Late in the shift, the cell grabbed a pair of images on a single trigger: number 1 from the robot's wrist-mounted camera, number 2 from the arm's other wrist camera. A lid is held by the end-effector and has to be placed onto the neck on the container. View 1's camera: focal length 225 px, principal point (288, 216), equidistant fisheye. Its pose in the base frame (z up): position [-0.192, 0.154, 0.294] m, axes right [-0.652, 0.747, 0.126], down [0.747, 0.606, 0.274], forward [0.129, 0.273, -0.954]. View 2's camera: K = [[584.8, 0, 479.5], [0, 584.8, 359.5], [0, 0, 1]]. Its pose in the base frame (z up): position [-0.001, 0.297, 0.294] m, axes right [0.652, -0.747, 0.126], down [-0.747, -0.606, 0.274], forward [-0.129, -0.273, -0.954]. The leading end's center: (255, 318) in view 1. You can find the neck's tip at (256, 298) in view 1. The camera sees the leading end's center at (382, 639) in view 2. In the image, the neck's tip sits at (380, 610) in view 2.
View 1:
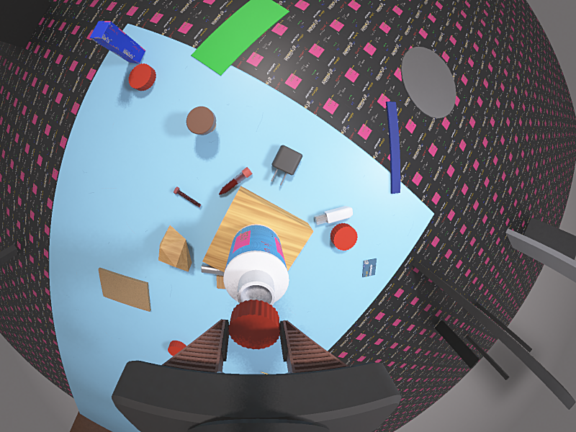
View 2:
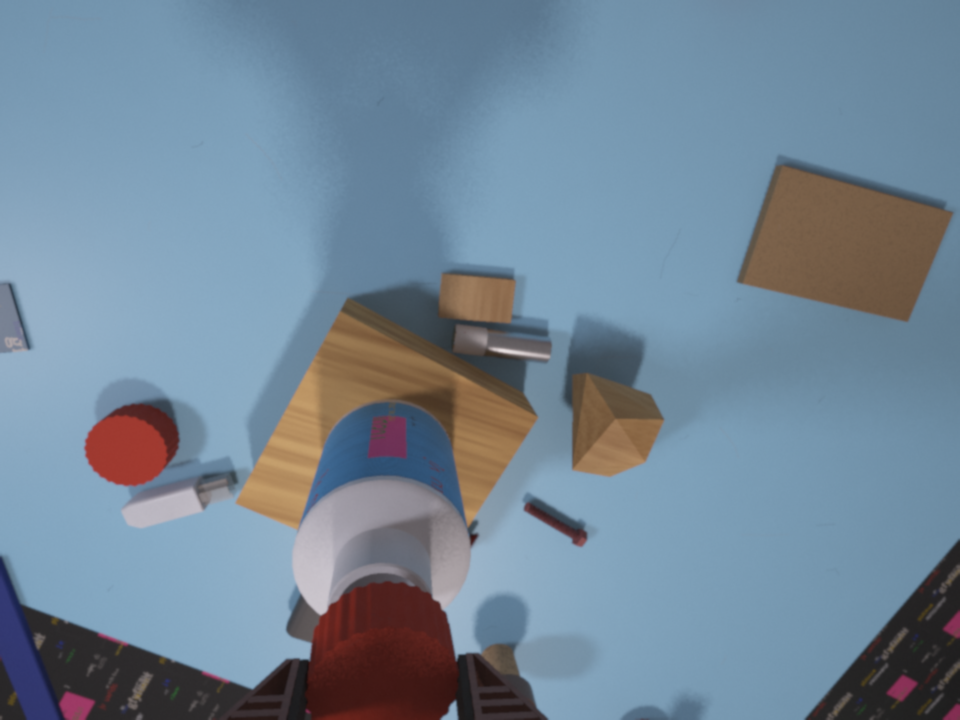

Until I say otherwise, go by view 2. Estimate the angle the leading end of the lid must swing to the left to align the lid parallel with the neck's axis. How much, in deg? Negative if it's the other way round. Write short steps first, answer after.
Leading end at (382, 639)
10 mm back along its center line: (383, 668)
If it were straight, that would be at (381, 668)
The difference has a component of 2.2 px to the right
At about 3.96 px/mm, that's 2.2 / 3.96 = 0.6 mm
Its rear end leans asin(0.6 / 10) = 3° that way, so its leading end points to the left
Final answer: -3

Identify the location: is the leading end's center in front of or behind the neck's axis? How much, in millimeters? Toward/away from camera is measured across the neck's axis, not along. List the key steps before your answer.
View 2: leading end at (382, 639), neck at (380, 610)
View 1: leading end at (255, 318), neck at (256, 298)
Let g be the gap along the axis, d the offset away from view 2's camera, and s the offset to the right in view 2
s ≈ 0.9 mm
In view 2 it looks 7.4 mm out along the axis: 0.63 g + 0.78 d = 7.4
In view 1 it looks 16.0 mm out along the axis: 0.6 g - 0.8 d - 0.02 s = 16.0
Solving: g = 18.9 mm, d = -5.8 mm
Final answer: in front, 5.8 mm

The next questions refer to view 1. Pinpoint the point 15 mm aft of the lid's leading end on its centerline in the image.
(254, 331)

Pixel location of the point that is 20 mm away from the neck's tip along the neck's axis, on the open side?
(256, 313)

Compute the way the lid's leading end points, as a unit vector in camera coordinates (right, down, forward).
[-0.07, -0.27, 0.96]

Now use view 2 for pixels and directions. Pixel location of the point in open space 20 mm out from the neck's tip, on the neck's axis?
(378, 660)

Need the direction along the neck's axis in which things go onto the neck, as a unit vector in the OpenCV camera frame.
[-0.13, -0.27, 0.95]

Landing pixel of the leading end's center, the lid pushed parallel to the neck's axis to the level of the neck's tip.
(384, 593)

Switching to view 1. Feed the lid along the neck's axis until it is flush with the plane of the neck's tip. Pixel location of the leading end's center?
(255, 303)

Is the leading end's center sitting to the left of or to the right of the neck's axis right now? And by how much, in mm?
left, 1.1 mm

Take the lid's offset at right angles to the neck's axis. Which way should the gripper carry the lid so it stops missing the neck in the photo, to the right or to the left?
It should carry it to the right.
